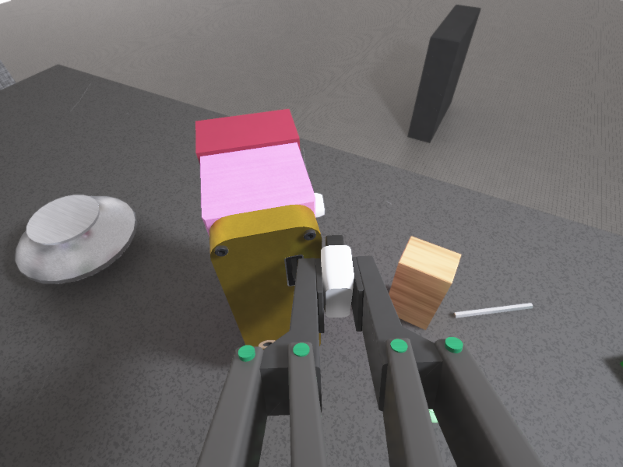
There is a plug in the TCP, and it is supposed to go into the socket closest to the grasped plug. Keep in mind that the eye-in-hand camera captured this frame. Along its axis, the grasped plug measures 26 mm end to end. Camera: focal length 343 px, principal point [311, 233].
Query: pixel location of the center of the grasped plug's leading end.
[333, 251]

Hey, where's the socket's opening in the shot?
[295, 271]

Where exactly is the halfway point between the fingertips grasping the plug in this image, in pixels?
[335, 277]

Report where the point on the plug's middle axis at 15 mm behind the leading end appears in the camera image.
[336, 280]

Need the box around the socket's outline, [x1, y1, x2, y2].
[285, 255, 303, 285]

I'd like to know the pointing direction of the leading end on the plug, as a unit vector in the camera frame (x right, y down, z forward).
[-0.03, -0.77, 0.64]

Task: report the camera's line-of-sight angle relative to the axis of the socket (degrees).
56

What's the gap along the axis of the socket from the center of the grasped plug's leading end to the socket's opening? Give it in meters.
0.003 m

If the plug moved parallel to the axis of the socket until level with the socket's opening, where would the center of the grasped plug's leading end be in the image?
[332, 246]

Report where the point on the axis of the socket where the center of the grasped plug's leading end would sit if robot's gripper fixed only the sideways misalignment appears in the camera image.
[296, 275]

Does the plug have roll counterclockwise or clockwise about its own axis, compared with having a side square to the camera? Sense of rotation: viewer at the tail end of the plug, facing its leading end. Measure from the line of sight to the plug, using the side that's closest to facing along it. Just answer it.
clockwise

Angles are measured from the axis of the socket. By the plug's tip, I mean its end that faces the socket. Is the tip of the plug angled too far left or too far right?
Too far right

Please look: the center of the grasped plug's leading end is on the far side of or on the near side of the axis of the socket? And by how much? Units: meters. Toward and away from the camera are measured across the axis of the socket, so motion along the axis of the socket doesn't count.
0.011 m to the near side

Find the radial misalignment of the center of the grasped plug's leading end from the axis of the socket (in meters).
0.022
